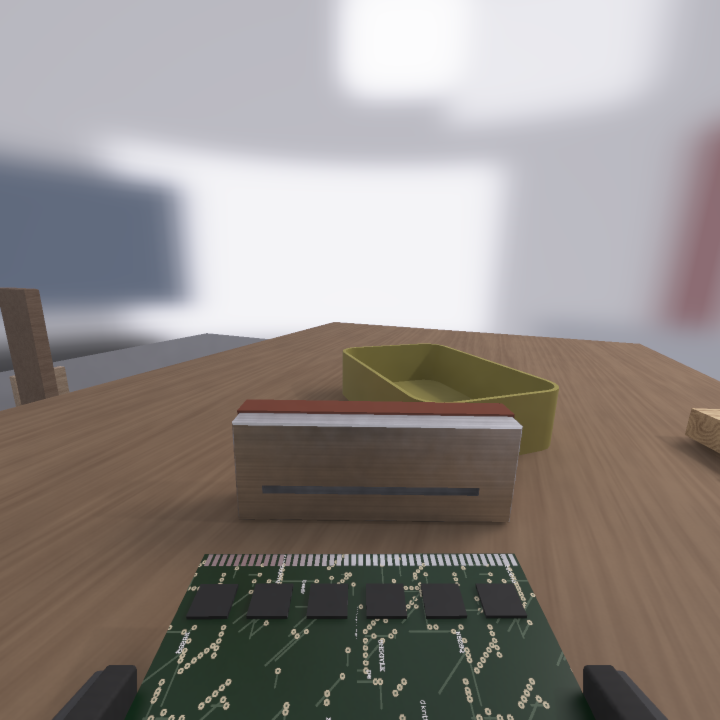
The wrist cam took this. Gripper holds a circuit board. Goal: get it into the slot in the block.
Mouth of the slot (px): (371, 490)
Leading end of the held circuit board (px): (359, 555)
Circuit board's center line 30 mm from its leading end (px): (359, 681)
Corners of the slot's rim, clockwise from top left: (262, 485), (478, 488), (478, 495), (263, 493)
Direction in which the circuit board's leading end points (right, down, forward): [0.00, -0.33, 0.94]
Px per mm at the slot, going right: 2.4
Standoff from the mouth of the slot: 44.6 mm
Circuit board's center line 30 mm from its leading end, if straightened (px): (361, 670)
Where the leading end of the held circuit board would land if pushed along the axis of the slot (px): (358, 470)
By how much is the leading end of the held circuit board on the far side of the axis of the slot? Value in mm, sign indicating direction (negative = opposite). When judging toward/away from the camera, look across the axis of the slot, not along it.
-9.5
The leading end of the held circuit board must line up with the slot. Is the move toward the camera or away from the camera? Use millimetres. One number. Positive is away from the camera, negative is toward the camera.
+9.5
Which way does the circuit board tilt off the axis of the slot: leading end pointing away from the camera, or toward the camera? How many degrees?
Toward, 6°
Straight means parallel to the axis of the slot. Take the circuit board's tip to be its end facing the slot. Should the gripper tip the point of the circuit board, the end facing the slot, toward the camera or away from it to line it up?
Away from it
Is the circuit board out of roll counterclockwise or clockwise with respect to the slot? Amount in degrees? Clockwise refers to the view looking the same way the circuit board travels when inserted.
Counterclockwise, 1°
